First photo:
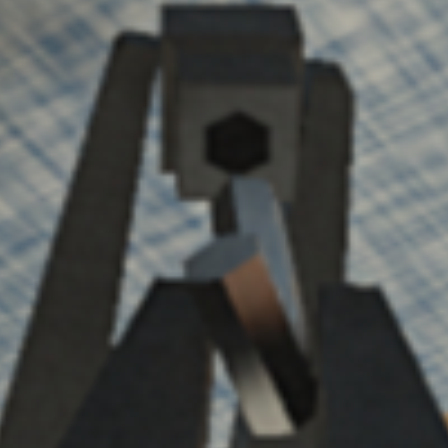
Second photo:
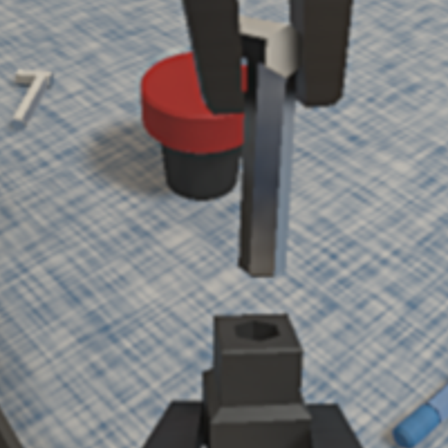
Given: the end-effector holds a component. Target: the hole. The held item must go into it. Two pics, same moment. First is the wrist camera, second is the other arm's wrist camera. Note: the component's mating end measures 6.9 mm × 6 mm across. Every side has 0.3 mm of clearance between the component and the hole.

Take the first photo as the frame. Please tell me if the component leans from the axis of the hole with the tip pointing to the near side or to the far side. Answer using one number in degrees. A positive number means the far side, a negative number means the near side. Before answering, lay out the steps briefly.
If it were straight, the component would be seen about 24° from end-on
It's seen about 25° from end-on
Its rear end leans 25 - 24 = 1° to the far side, so its tip points to the near side
Answer: -1

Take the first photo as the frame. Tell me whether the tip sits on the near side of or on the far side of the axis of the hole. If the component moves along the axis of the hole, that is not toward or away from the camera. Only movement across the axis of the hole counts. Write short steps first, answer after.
The first photo: tip at [244, 205], hole at [237, 144]
The second photo: tip at [261, 270], hole at [256, 330]
Let g be the gap along the axis, d the offset away from the first photo's camera, and s the offset to the right in the first photo
s ≈ -0.3 mm
In the first photo it looks 5.9 mm out along the axis: 0.37 g + 0.93 d = 5.9
In the second photo it looks 8.6 mm out along the axis: 0.9 g - 0.41 d + 0.14 s = 8.6
Solving: g = 10.6 mm, d = 2.1 mm
Answer: Far side

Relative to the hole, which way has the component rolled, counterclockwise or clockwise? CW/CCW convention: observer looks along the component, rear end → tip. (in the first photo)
Counterclockwise
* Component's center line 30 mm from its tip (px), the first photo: [271, 362]
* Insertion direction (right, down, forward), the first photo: [-0.10, -0.21, 0.97]
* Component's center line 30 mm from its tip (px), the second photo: [272, 61]
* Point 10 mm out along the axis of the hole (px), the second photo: [259, 268]
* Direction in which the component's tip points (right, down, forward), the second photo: [-0.05, 0.95, 0.30]
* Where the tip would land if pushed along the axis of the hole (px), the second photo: [259, 336]
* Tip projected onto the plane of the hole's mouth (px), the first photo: [237, 163]
